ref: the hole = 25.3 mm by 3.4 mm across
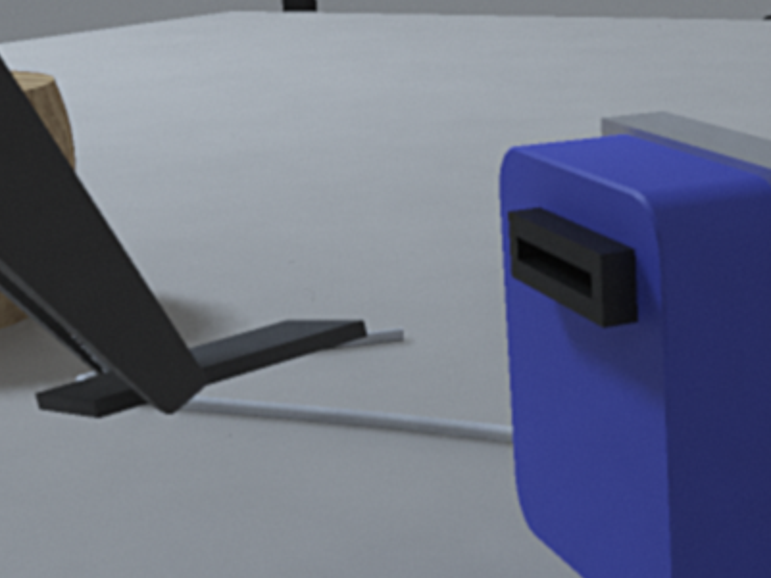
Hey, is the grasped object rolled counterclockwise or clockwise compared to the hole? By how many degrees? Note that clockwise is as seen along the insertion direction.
11° counterclockwise
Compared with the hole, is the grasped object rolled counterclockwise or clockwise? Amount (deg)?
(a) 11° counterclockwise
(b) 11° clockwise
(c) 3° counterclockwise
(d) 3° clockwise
a
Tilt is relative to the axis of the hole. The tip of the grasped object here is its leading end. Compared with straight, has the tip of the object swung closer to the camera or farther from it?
farther
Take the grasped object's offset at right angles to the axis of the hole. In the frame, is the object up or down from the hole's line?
It's down from the line in the frame.
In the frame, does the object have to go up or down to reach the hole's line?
It has to go up in the frame.
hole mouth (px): [552, 266]
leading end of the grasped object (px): [326, 327]
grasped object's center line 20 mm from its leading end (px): [167, 374]
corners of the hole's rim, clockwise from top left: [516, 235], [591, 273], [592, 300], [517, 260]
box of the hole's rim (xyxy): [516, 235, 592, 300]
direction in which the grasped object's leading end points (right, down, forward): [0.79, -0.23, 0.57]
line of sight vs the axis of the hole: 69°
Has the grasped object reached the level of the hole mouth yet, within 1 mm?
no
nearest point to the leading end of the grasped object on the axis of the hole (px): [325, 299]
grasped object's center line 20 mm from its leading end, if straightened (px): [157, 353]
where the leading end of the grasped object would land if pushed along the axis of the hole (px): [551, 293]
